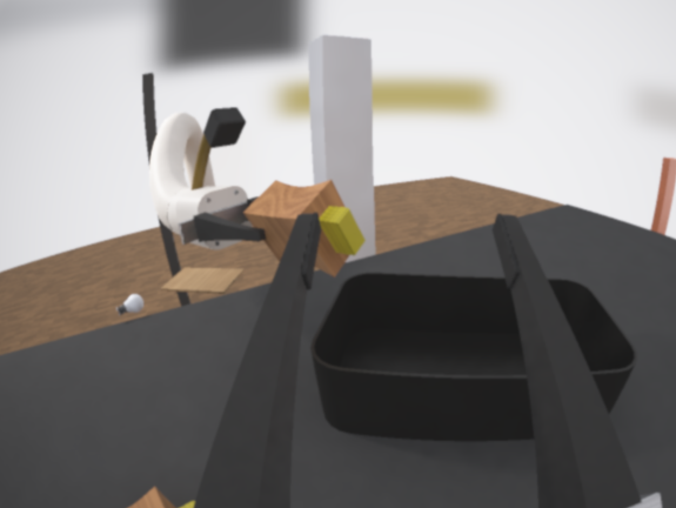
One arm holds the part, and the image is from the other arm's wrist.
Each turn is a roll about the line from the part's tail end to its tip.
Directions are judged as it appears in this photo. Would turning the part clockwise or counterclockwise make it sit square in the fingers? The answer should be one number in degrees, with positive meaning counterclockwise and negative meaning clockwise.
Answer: -27.3
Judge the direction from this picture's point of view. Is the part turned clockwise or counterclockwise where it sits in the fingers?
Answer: counterclockwise
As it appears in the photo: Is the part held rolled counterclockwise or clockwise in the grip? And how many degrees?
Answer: counterclockwise, 27.3°
